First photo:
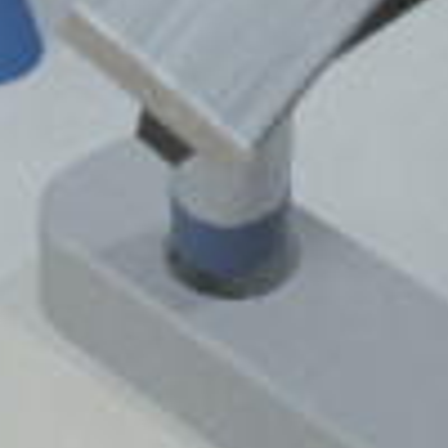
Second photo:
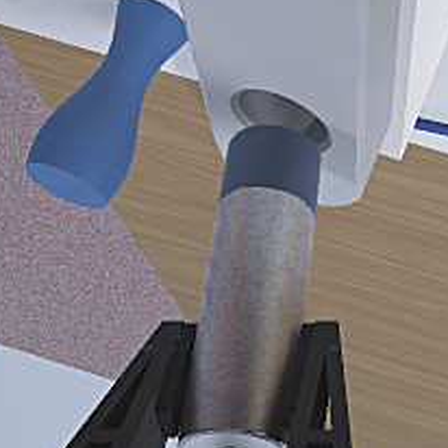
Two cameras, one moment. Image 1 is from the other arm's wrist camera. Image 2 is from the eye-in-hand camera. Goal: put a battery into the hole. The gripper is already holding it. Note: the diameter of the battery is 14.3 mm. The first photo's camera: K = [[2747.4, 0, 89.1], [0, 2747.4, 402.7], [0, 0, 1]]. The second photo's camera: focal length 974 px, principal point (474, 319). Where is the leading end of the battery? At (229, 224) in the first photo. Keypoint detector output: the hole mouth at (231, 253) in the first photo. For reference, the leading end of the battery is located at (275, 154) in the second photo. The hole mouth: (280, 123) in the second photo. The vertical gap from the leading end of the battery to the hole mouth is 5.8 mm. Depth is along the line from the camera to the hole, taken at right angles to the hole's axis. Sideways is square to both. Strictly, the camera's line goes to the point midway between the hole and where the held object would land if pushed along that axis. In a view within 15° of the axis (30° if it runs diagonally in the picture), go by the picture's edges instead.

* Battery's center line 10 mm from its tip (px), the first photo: (229, 182)
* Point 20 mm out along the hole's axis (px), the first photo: (239, 124)
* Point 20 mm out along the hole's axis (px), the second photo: (231, 231)
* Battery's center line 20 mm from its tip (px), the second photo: (260, 261)
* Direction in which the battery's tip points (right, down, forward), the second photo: [0.00, -0.86, 0.52]
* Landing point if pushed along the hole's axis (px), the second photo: (288, 123)
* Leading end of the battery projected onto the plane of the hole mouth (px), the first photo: (227, 260)
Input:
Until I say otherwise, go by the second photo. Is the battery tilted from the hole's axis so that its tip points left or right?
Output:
Left
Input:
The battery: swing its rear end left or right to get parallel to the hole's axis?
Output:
Left
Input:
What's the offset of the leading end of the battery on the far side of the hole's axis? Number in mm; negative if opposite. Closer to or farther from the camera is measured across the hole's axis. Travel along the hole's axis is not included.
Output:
-1
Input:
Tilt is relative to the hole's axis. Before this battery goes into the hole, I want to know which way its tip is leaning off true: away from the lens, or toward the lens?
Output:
Away from the lens
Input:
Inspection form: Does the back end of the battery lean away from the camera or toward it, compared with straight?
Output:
The back end leans 15.7° toward the camera.
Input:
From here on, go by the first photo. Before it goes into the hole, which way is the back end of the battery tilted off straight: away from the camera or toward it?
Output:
The back end is tilted 19.6° toward the camera.
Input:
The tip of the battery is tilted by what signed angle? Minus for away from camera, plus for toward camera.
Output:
-19.6°
